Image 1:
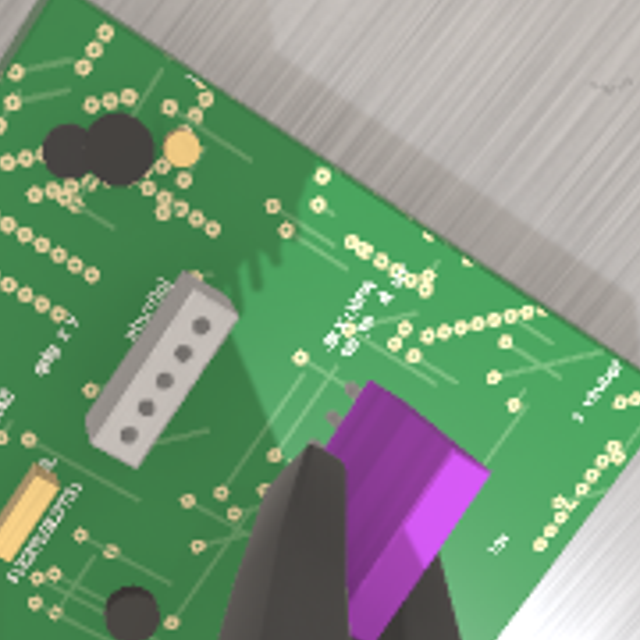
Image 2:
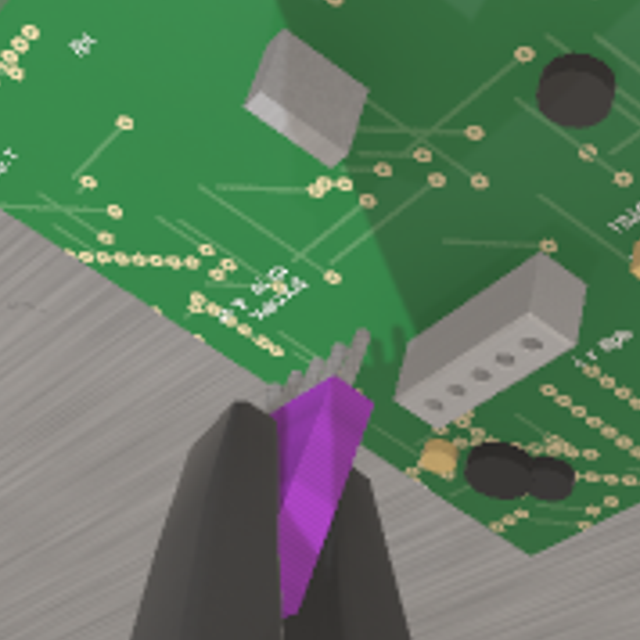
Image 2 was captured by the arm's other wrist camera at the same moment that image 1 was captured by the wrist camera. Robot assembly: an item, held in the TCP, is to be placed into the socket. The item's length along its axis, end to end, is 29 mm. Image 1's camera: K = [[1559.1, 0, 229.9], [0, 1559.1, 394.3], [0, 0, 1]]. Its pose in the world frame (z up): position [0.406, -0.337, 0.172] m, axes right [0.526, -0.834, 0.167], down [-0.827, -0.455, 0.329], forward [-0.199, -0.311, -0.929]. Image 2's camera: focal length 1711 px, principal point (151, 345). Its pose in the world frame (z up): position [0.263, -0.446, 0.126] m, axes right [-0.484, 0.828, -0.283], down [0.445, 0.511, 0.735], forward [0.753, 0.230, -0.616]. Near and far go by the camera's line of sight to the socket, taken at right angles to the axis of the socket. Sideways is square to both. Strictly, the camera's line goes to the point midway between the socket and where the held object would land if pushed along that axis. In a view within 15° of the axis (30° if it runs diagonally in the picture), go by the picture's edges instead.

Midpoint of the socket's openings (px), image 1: (165, 381)
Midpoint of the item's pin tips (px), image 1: (313, 444)
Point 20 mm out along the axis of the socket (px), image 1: (192, 451)
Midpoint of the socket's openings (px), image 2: (480, 376)
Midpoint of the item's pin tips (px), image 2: (318, 361)
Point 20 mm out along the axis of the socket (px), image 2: (443, 546)
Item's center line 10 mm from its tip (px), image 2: (285, 446)
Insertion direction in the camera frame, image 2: [0.28, -0.73, 0.62]
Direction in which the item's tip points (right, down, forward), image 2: [0.36, -0.75, 0.56]
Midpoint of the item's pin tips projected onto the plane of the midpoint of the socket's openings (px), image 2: (334, 309)
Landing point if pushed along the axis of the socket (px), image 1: (299, 422)
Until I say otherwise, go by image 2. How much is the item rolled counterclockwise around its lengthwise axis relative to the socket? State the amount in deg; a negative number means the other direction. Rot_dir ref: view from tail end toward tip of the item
0
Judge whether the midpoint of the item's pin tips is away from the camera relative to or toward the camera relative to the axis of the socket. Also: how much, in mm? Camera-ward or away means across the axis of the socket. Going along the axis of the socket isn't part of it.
4 mm toward
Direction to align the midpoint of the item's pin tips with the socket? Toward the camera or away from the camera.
Away
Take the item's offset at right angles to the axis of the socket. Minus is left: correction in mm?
15 mm
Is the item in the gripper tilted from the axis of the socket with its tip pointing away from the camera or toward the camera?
Toward
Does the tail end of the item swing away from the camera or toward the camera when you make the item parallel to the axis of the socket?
Toward
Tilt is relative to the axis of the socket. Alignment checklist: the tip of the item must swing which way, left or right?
left
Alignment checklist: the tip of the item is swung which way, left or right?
right
